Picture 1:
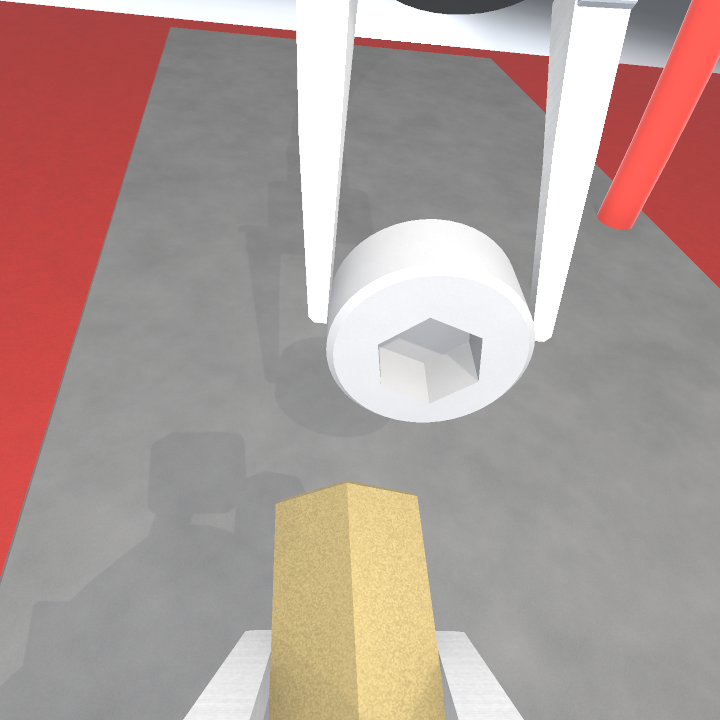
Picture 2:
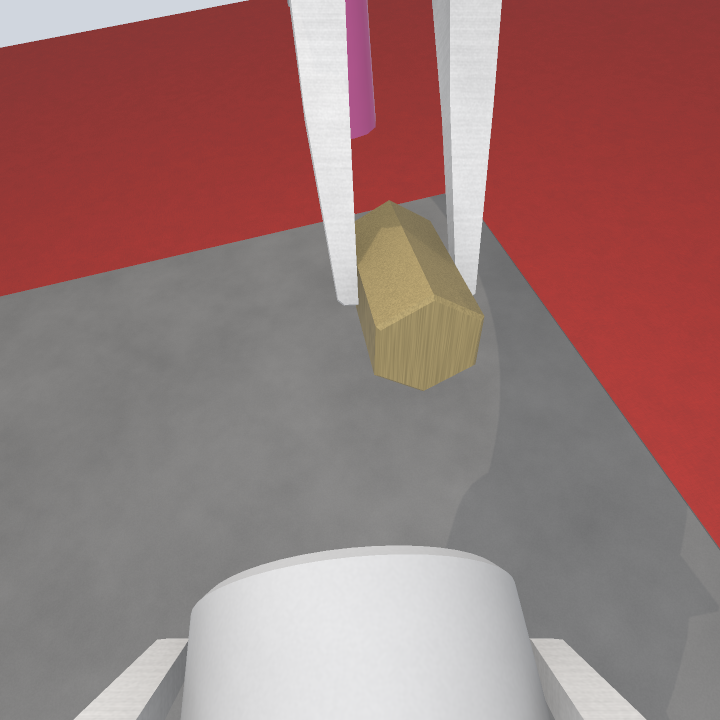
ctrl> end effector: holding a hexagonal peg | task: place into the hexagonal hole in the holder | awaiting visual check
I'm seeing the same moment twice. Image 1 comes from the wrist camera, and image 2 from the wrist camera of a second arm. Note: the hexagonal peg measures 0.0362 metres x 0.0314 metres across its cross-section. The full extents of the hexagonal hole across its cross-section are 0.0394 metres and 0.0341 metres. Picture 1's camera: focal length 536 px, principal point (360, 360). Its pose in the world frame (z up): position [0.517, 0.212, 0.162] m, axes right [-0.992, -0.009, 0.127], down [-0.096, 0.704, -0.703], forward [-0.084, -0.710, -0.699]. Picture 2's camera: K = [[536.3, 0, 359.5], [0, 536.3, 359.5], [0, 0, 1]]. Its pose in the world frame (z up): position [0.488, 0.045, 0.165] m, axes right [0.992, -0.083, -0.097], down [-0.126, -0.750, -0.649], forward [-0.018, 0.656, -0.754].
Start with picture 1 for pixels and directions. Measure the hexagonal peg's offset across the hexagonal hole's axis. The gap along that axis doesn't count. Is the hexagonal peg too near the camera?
Yes

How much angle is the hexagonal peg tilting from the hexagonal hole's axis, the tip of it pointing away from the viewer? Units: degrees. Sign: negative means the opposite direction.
-11

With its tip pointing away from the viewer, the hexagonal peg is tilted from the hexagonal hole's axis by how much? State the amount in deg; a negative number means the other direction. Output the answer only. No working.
-11

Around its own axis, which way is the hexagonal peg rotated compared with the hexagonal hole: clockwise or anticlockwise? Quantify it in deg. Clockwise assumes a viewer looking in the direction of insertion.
clockwise, 5°

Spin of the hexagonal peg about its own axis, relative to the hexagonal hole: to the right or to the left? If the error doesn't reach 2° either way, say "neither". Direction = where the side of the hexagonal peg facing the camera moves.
right

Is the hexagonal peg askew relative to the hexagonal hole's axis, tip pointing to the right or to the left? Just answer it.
left

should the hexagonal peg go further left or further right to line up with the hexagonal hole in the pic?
further right
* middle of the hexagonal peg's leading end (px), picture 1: (346, 510)
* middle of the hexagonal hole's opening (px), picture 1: (429, 363)
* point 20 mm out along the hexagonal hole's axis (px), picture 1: (435, 407)
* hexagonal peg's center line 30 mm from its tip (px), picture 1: (354, 653)
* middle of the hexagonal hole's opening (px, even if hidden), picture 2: (354, 601)
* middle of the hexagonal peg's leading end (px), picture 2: (429, 348)
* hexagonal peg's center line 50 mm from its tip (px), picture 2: (393, 261)
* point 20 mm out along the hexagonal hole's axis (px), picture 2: (347, 516)
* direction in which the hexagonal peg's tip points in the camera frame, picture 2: [0.16, 0.64, -0.75]
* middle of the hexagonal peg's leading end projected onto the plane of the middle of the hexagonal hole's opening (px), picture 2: (479, 576)
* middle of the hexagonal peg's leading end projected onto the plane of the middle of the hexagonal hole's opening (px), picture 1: (350, 337)

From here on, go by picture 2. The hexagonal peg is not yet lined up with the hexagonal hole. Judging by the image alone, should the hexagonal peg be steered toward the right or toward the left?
Toward the left

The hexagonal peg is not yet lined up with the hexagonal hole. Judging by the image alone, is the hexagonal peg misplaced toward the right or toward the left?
Toward the right

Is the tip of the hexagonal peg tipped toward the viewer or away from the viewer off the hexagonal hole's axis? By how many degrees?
toward, 10°
